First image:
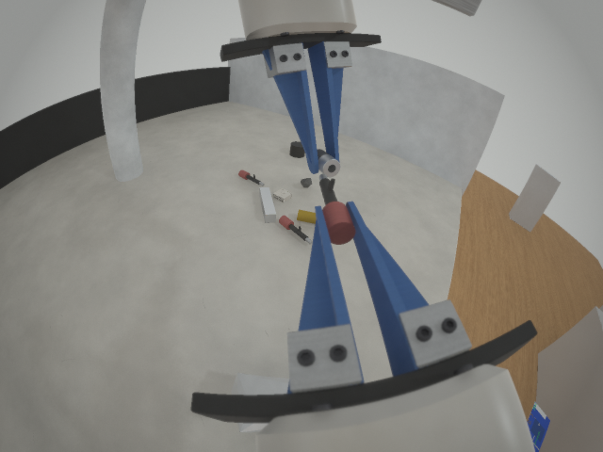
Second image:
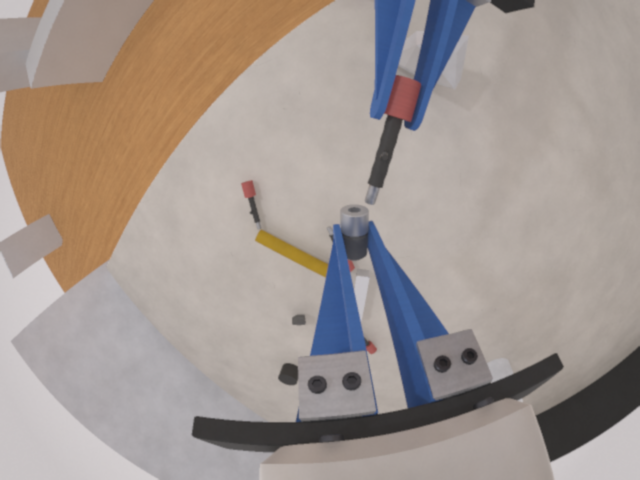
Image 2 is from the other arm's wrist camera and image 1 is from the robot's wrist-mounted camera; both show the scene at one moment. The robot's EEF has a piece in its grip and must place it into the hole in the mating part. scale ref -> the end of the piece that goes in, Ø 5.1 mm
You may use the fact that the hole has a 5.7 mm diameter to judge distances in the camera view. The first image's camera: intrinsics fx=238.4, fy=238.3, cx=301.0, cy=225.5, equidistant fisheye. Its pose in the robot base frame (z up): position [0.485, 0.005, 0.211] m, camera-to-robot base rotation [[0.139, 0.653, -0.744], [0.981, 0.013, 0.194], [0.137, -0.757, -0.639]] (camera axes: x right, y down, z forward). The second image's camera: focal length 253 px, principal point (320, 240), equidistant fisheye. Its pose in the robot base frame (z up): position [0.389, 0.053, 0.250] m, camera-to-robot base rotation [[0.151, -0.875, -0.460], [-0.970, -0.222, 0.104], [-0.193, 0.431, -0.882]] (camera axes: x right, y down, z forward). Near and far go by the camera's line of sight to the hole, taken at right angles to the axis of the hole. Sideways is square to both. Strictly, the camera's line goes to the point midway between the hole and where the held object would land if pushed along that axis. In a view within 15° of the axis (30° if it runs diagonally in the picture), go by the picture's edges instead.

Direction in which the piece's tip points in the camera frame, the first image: [-0.08, -0.62, 0.78]
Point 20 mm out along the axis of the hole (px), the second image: (354, 165)
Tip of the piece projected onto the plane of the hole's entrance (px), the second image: (369, 205)
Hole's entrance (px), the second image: (354, 209)
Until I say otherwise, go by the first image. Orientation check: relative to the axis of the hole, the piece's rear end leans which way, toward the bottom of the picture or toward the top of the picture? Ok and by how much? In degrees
12 deg down
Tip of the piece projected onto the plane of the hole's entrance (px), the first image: (321, 176)
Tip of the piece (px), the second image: (369, 202)
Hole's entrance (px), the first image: (331, 168)
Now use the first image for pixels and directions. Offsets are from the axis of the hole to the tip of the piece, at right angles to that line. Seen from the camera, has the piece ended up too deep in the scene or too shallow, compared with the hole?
Too shallow
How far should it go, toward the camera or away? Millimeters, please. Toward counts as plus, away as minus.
-2.0 mm
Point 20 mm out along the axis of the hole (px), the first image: (347, 181)
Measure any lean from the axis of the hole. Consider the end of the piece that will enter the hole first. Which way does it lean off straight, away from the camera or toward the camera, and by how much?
Away from the camera, 10°
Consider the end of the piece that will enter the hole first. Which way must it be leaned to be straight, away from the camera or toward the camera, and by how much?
Toward the camera, 10°
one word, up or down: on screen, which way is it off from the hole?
down
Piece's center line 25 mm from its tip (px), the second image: (385, 149)
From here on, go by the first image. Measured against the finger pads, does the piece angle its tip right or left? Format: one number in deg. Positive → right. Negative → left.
0
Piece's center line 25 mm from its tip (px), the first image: (329, 197)
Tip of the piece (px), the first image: (322, 176)
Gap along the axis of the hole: 1.4 mm
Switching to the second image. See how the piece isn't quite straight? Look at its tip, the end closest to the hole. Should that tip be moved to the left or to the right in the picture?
Right
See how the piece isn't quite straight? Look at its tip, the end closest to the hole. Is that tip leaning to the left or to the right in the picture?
Left
